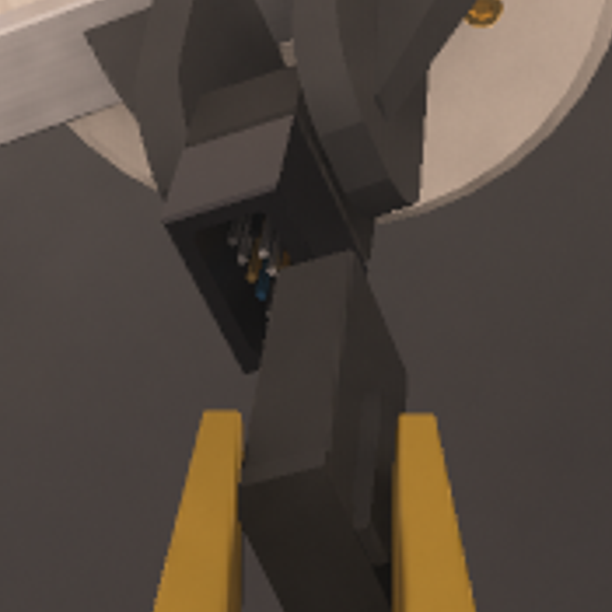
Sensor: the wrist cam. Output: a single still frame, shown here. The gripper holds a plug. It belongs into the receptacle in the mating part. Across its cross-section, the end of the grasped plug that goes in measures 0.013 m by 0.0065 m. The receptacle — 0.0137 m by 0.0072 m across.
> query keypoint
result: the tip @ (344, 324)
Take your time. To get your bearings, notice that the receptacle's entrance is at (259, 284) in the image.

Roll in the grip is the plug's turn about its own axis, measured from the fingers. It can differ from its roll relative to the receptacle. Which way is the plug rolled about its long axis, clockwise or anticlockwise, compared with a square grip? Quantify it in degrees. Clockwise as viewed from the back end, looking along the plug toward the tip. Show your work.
Across its tip, its midline runs from (305, 335) to (383, 314)
Square in the fingers, that would run from (302, 322) to (385, 327)
So it's rolled about 22° anticlockwise
So: anticlockwise, 22 deg

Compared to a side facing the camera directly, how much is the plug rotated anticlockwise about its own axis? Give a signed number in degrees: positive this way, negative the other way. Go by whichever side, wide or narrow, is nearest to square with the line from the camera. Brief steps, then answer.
Across its tip, its midline runs from (305, 335) to (383, 314)
Square to the camera, that would run from (302, 319) to (385, 330)
So it's rolled about 26° anticlockwise
So: +26

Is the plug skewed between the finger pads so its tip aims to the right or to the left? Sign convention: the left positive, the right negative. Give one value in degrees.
-4

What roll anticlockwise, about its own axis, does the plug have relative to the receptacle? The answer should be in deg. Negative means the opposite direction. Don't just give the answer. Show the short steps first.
Across its tip, its midline runs from (305, 335) to (383, 314)
Matched to the receptacle, that would run from (305, 336) to (382, 313)
So it's rolled about 2° clockwise
So: -2

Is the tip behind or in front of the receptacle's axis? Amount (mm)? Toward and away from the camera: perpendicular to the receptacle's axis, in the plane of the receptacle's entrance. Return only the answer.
in front, 9.0 mm

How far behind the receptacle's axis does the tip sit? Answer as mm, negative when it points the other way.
-9.0

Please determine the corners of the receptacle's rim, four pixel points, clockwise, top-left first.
(189, 232), (265, 209), (328, 334), (254, 355)

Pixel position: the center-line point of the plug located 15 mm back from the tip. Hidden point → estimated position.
(328, 441)

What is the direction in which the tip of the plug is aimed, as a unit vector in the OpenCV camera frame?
[0.03, -0.56, 0.83]

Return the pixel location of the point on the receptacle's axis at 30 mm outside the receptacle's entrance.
(208, 507)

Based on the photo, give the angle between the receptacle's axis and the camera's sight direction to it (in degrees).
35 deg

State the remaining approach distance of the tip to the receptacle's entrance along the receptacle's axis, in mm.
16.2 mm

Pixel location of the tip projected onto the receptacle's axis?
(233, 395)

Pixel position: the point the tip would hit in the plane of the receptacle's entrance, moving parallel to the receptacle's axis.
(362, 215)
